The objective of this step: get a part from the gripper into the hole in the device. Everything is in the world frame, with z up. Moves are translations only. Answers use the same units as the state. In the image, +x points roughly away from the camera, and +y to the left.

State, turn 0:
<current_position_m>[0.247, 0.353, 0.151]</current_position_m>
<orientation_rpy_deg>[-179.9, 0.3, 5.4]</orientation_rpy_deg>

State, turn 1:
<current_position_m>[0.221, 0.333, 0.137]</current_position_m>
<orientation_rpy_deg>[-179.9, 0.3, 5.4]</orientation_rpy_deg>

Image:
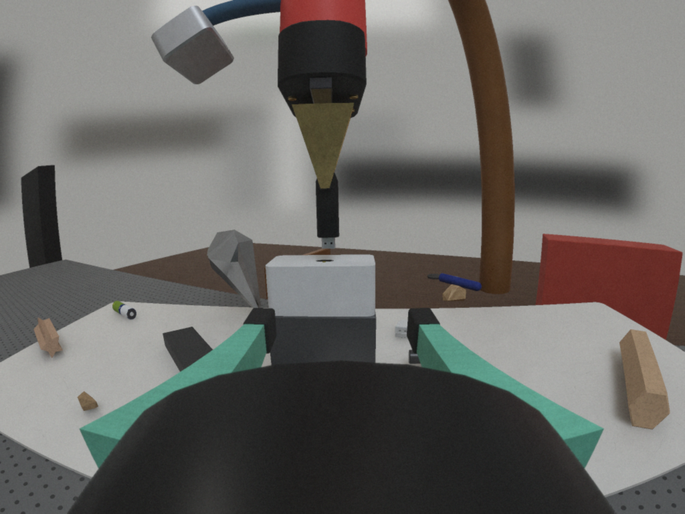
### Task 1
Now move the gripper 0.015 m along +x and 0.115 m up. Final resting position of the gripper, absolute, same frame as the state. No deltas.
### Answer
[0.236, 0.333, 0.252]
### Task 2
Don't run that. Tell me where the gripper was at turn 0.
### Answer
[0.247, 0.353, 0.151]
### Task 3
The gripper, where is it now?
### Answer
[0.221, 0.333, 0.137]
